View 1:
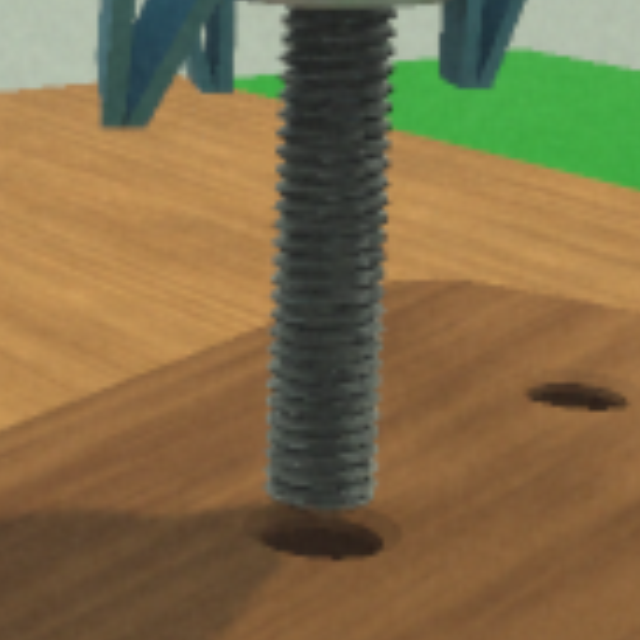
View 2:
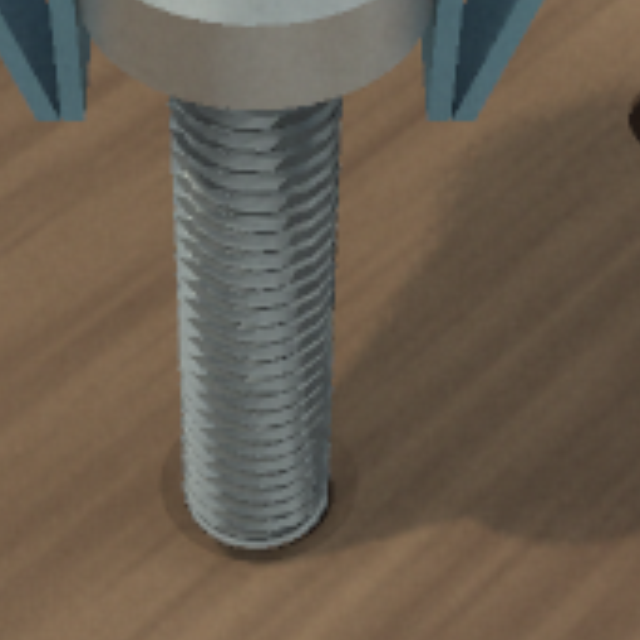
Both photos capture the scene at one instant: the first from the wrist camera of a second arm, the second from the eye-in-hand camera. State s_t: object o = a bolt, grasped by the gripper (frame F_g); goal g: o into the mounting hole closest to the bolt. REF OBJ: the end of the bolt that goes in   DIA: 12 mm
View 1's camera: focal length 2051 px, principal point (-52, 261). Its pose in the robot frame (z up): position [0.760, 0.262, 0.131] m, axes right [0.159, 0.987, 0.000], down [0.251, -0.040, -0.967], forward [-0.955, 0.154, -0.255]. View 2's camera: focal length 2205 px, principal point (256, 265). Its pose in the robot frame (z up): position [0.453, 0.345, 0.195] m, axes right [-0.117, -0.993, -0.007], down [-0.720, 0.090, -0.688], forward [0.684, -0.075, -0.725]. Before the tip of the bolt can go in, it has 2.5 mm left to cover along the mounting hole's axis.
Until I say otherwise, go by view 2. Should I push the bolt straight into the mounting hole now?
Not yet. Shift the bolt 3 mm farther from the camera. Then push it straight in.
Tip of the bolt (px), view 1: (319, 494)
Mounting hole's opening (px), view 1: (322, 528)
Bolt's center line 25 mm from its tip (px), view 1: (328, 267)
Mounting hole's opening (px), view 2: (259, 480)
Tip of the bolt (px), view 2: (255, 493)
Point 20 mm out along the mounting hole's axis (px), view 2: (257, 319)
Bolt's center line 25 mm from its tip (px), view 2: (255, 286)
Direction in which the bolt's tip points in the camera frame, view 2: [0.00, 0.68, 0.73]
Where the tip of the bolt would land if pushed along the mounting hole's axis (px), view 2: (256, 512)
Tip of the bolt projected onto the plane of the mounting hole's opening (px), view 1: (318, 516)
